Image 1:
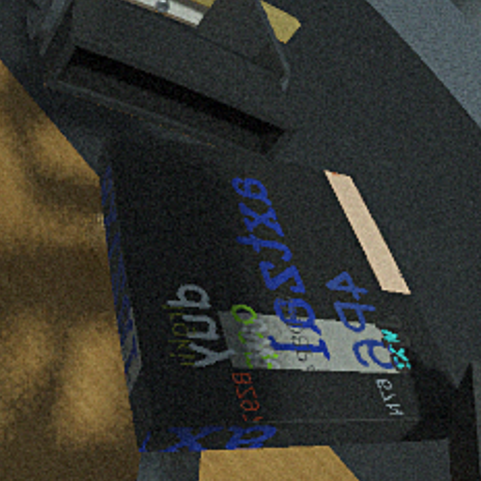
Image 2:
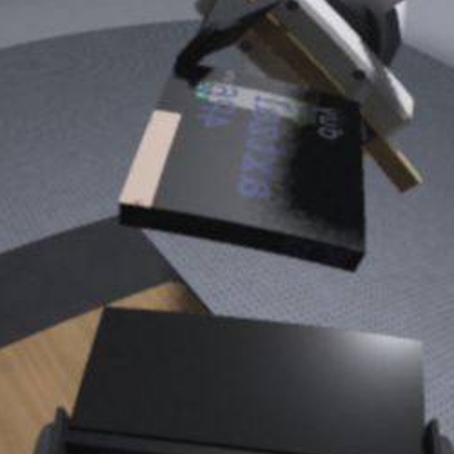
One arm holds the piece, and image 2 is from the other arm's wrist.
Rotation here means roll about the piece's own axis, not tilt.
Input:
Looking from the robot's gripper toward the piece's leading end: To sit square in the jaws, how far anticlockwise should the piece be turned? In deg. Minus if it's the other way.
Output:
+29

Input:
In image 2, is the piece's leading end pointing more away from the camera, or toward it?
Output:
Toward
